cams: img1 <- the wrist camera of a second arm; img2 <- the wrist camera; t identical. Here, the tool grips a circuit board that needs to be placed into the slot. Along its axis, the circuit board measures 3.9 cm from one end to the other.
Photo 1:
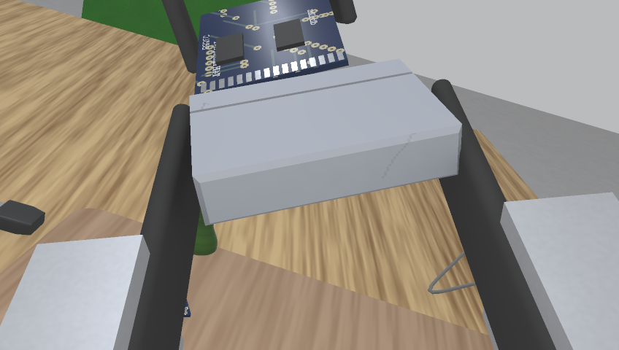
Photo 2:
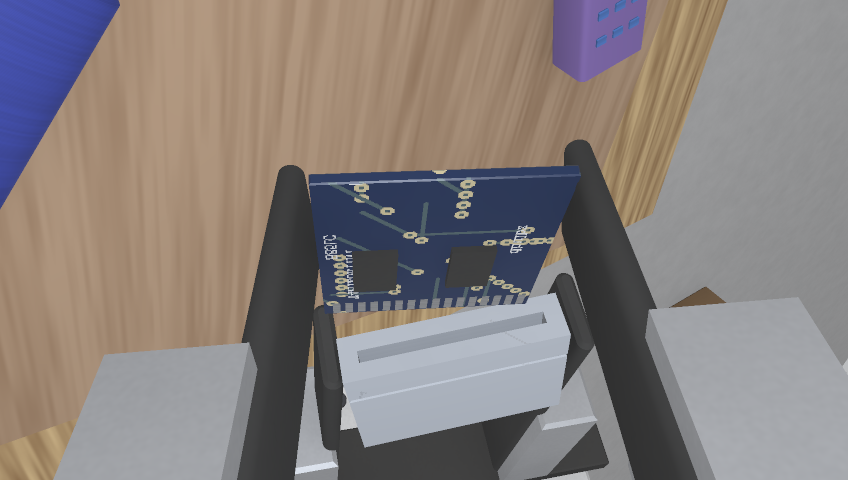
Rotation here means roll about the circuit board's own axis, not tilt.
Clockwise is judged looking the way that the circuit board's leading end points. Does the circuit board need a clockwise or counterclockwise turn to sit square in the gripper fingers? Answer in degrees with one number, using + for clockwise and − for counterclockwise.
+1

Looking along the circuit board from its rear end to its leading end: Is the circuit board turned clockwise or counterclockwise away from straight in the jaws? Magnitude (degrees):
counterclockwise, 1 degree

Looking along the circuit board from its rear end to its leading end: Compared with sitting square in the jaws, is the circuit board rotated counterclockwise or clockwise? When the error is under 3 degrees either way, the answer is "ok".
ok
